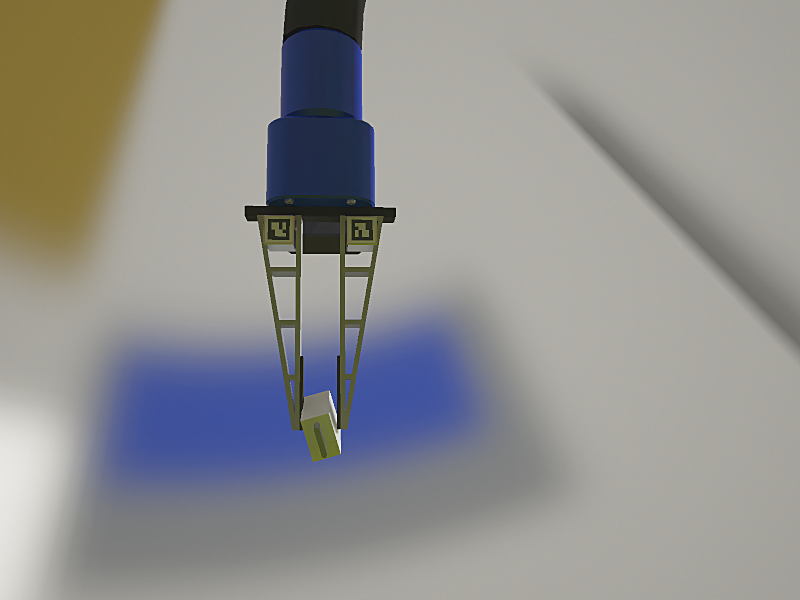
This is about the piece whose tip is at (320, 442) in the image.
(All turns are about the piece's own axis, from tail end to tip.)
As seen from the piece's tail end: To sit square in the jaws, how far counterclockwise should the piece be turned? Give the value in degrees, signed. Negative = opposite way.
15
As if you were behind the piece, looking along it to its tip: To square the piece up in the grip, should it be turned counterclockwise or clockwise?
Counterclockwise
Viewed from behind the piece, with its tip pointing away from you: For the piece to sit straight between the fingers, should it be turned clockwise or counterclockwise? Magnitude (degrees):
Counterclockwise, 15°
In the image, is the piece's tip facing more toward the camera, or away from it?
Toward
